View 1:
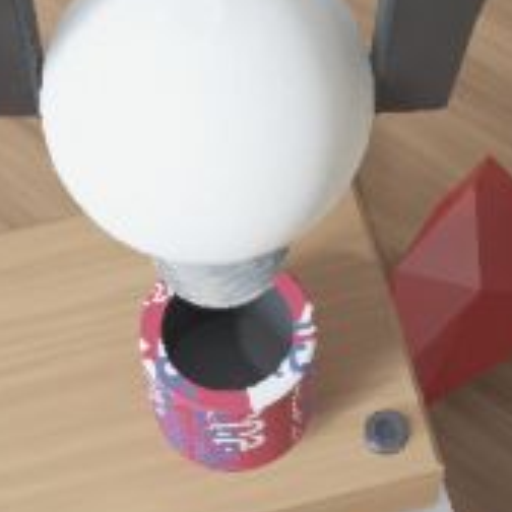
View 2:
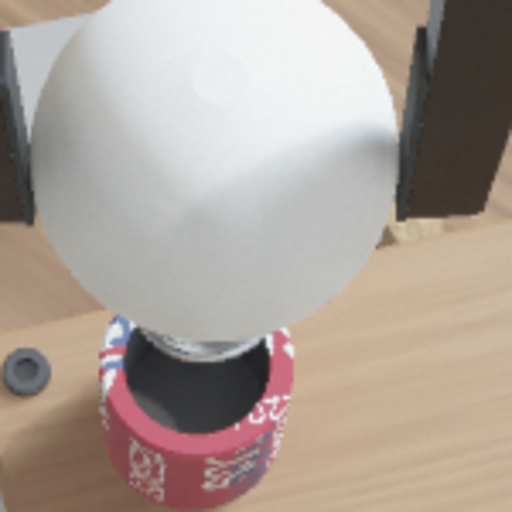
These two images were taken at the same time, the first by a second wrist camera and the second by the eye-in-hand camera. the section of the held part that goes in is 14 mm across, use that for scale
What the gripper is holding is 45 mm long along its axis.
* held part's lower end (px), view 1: [220, 247]
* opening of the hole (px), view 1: [227, 329]
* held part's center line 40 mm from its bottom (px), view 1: [202, 47]
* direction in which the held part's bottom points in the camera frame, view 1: [0.06, 0.38, 0.92]
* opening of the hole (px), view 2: [197, 364]
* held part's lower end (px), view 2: [202, 292]
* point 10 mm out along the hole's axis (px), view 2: [199, 331]
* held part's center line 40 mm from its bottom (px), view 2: [218, 109]
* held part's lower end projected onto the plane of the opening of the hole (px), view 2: [196, 366]
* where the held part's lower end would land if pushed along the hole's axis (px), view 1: [227, 327]
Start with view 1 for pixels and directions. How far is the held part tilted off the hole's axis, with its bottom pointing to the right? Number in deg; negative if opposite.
0
